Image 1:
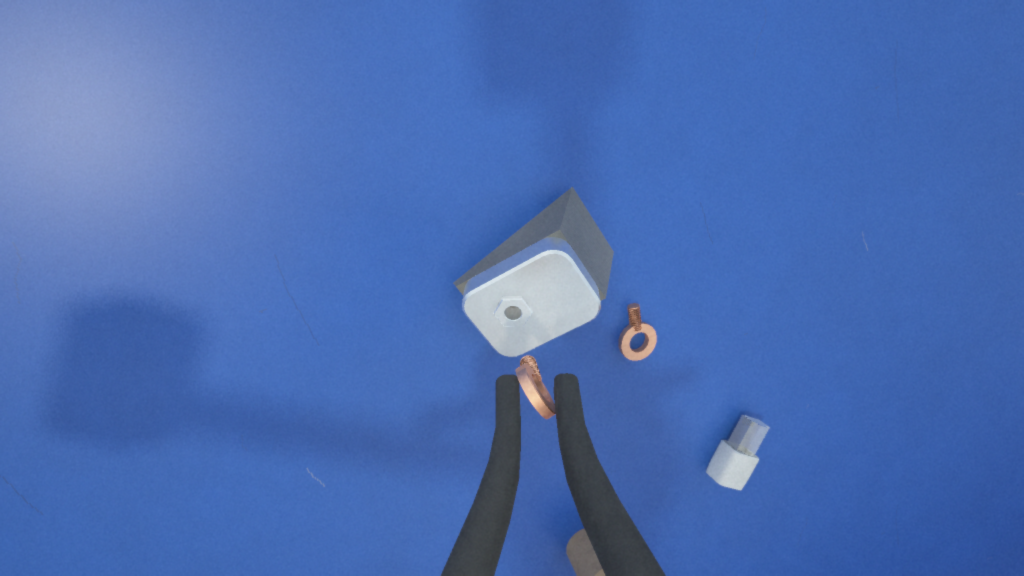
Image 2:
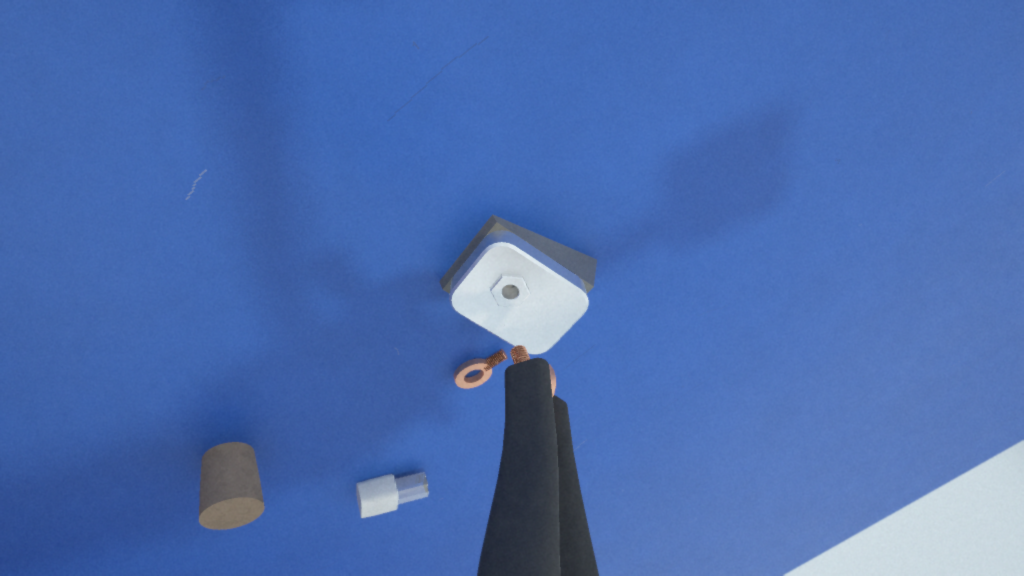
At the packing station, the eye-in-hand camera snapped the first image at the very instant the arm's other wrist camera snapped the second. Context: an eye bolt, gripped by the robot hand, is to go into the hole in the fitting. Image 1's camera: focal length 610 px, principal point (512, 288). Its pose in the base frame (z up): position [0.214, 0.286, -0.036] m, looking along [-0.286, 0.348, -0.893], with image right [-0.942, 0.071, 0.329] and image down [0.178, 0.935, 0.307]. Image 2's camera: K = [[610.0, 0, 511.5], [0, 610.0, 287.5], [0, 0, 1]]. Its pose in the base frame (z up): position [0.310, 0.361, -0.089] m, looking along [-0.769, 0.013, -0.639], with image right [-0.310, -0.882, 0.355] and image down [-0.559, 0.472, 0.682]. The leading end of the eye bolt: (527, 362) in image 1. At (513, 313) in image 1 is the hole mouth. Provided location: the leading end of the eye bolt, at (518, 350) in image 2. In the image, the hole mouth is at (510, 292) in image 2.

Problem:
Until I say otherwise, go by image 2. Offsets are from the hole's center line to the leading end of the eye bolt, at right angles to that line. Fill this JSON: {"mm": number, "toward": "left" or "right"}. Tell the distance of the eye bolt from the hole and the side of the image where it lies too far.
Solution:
{"mm": 1.6, "toward": "right"}
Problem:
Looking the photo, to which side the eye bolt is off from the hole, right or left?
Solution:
Right
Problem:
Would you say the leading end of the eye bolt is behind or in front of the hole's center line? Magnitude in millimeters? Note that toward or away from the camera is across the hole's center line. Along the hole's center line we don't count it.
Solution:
behind, 4.6 mm
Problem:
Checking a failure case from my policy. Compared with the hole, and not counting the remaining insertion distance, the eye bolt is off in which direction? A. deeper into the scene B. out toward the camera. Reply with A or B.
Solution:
A
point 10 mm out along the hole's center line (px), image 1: (512, 331)
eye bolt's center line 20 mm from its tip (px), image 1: (538, 399)
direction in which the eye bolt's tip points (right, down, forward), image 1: [-0.13, -0.38, 0.92]
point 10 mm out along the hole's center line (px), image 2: (510, 309)
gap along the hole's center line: 25.2 mm
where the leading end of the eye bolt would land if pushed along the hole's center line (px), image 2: (515, 304)
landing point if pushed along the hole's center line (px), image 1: (527, 313)
